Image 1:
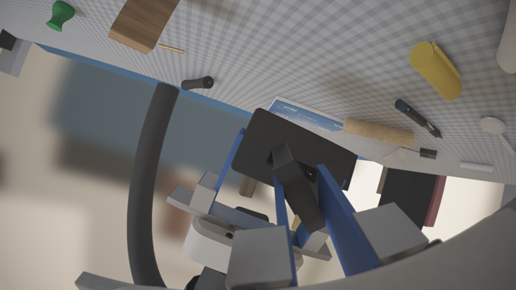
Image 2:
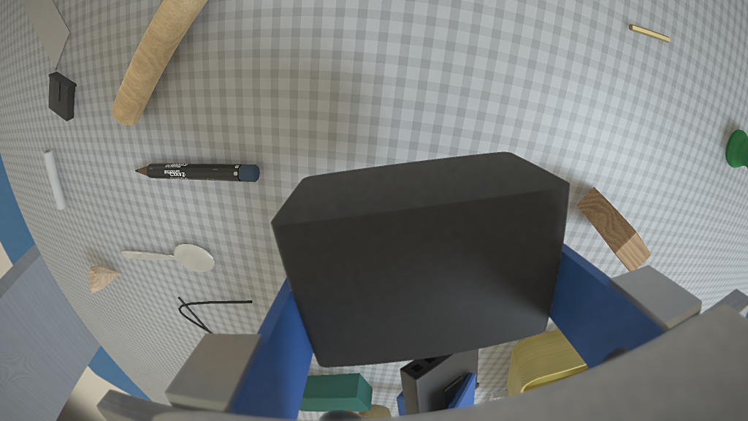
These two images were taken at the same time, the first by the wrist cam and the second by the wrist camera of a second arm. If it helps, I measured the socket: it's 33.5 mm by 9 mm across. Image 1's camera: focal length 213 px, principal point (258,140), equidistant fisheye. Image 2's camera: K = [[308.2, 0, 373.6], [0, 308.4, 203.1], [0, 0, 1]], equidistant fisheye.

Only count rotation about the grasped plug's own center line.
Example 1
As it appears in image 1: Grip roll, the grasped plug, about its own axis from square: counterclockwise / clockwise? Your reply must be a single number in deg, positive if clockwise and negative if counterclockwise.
-20
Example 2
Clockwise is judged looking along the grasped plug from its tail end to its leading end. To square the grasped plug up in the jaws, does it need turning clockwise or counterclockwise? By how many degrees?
clockwise, 20 degrees
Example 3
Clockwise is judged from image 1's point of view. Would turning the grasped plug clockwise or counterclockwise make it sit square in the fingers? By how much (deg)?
clockwise, 20 degrees
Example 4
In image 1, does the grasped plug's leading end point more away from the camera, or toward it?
away
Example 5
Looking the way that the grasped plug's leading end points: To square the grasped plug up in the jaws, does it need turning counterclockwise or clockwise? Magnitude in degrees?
clockwise, 20 degrees
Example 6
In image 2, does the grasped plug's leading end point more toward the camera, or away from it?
toward
